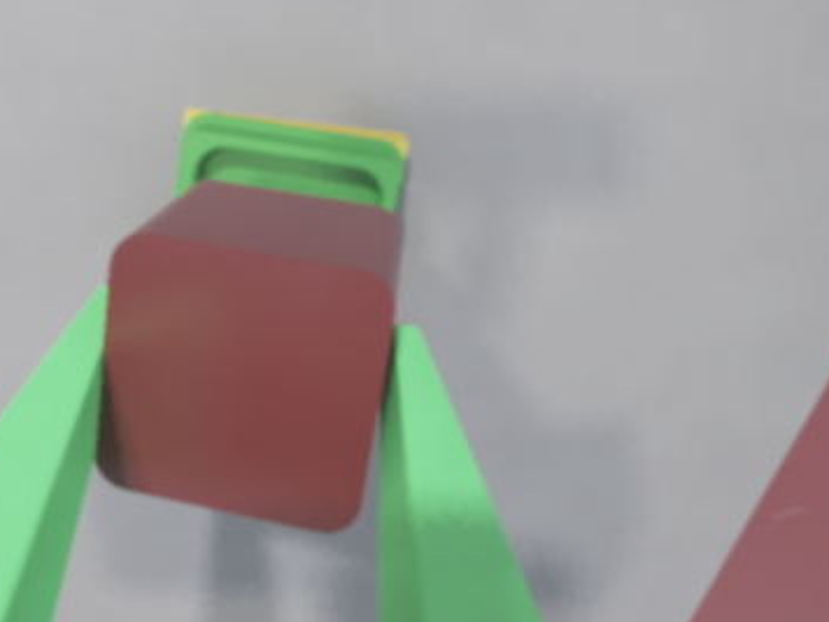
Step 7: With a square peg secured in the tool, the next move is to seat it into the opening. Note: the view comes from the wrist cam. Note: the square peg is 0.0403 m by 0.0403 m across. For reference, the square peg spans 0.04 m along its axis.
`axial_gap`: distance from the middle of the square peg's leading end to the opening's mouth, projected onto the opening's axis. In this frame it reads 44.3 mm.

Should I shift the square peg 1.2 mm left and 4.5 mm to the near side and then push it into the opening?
No. That move goes the wrong way. Tilt the square peg's back end 8 deg right and 2 deg to the far side, pivoting on its leading end. Shift the square peg 1.2 mm left and 4.5 mm to the far side. Then guide it straight in.
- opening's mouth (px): [277, 248]
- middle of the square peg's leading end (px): [279, 299]
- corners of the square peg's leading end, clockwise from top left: [184, 174], [409, 210], [372, 421], [162, 380]
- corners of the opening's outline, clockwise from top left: [199, 144], [387, 174], [352, 347], [175, 318]
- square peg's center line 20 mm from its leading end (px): [260, 337]
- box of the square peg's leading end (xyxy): [162, 174, 409, 421]
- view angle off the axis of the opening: 18 deg
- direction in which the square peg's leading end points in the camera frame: [0.21, -0.25, 0.95]
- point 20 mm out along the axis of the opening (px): [275, 278]
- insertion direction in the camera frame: [0.08, -0.30, 0.95]
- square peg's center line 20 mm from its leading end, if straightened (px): [276, 343]
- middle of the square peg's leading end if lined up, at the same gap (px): [271, 322]
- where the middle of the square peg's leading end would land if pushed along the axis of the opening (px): [284, 230]
